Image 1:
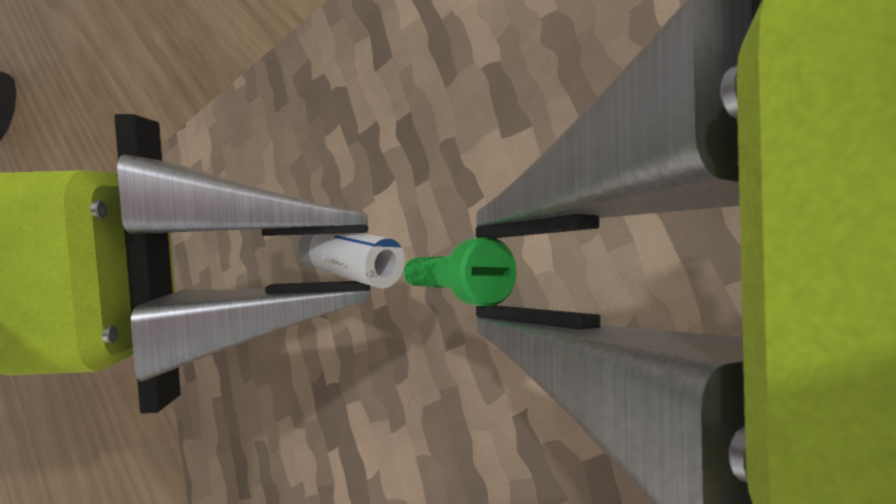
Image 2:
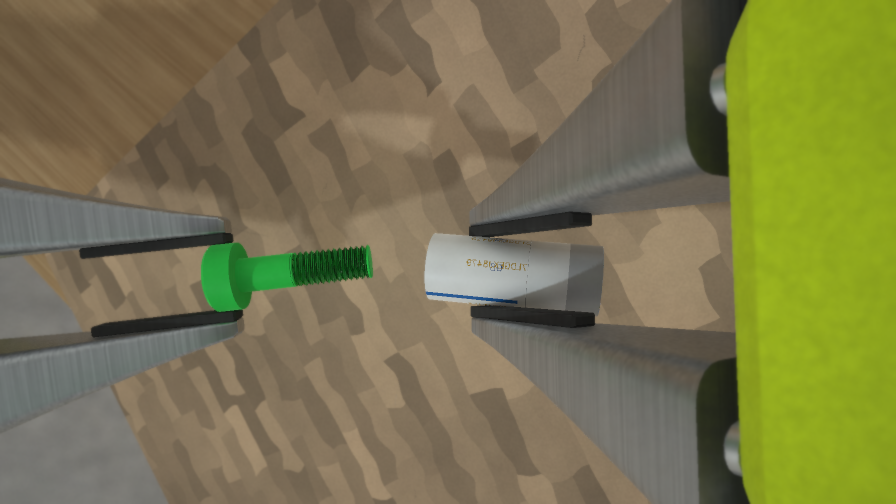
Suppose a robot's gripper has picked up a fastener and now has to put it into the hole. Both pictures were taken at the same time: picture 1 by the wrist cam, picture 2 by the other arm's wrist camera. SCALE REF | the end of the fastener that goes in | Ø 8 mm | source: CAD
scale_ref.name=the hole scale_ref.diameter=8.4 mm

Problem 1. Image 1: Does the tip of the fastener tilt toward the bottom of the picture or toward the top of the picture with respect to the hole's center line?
Down

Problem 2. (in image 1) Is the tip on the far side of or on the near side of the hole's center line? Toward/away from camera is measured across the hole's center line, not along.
Near side

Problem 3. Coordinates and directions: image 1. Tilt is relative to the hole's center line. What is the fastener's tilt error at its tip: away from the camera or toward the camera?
The tip is off by 17° away from the camera.

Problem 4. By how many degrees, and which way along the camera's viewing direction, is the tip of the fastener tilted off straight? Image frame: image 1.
17° away from the camera
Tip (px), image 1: (415, 271)
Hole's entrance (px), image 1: (385, 263)
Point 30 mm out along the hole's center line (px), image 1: (460, 282)
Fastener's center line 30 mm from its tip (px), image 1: (477, 271)
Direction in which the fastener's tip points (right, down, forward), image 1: [-0.52, 0.03, 0.85]
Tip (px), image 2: (370, 261)
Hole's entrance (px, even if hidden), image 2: (433, 266)
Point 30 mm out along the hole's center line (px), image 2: (311, 255)
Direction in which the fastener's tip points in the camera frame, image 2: [0.99, -0.11, 0.06]
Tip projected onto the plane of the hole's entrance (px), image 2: (431, 266)
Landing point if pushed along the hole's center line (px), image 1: (382, 263)

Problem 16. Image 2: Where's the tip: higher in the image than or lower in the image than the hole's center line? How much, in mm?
Lower, 0.2 mm

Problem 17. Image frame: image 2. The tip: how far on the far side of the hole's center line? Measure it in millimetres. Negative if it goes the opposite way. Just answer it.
-1.3

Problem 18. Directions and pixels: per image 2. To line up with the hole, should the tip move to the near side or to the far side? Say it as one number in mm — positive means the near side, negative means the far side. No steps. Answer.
-1.3
